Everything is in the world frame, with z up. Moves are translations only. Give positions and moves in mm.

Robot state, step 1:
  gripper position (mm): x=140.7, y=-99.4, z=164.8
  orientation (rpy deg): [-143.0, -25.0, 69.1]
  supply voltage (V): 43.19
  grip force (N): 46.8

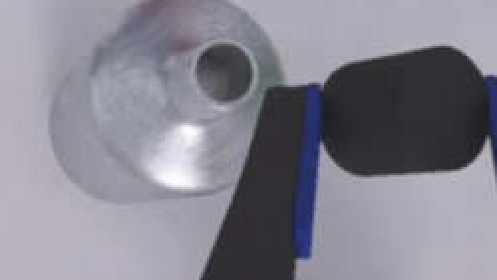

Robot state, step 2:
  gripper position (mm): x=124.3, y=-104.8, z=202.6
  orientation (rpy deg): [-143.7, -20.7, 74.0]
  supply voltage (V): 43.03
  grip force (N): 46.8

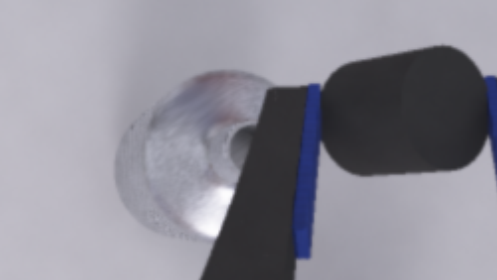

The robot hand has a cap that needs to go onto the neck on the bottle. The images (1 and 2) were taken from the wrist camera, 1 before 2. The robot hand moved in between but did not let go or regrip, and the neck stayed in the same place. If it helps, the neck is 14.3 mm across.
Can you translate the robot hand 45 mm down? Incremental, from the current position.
x=0.0, y=0.0, z=-45.0
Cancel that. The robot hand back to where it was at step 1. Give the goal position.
x=140.7, y=-99.4, z=164.8
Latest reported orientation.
[-143.7, -20.7, 74.0]
